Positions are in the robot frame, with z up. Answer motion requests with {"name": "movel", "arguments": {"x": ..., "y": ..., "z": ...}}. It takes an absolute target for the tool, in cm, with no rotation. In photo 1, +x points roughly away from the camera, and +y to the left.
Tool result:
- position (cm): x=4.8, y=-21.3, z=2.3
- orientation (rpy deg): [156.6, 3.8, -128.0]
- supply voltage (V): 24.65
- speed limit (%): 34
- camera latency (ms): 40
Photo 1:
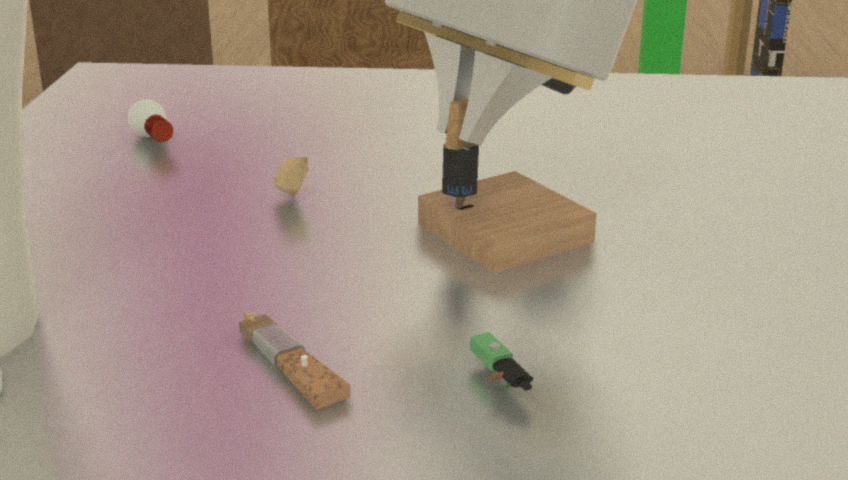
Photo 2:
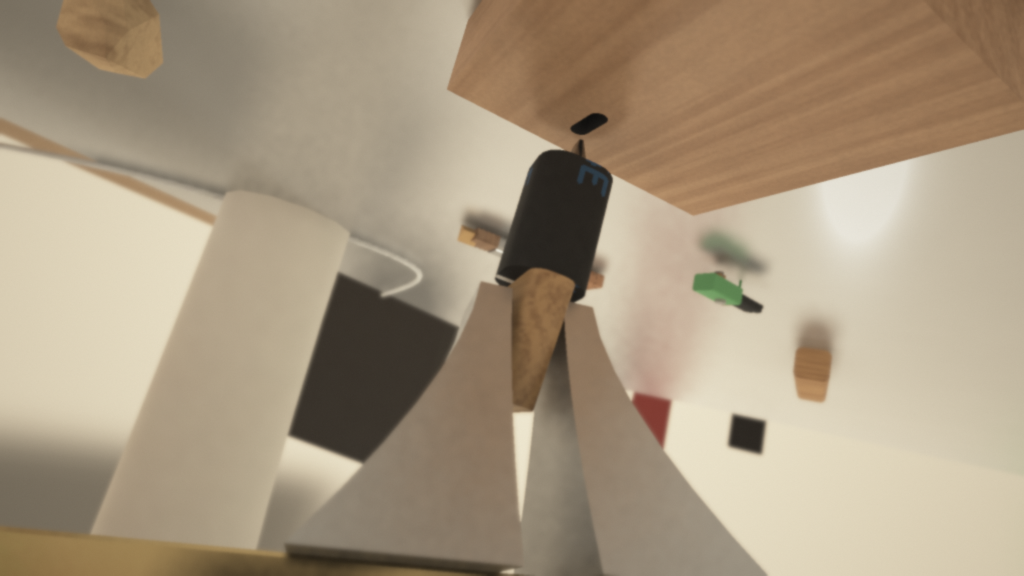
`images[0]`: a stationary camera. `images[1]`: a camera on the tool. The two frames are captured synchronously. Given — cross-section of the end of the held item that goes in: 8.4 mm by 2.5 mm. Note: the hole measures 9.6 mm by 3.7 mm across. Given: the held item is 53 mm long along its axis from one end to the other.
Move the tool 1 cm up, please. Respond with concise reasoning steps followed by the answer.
Now at x=4.8, y=-21.3, z=2.3
Move by x=0.0, y=0.0, z=1.0
x: 4.8 + 0.0 = 4.8
y: -21.3 + 0.0 = -21.3
z: 2.3 + 1.0 = 3.3
=> {"name": "movel", "arguments": {"x": 4.8, "y": -21.3, "z": 3.3}}
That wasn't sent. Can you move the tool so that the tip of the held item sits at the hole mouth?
{"name": "movel", "arguments": {"x": 5.3, "y": -21.6, "z": 2.2}}
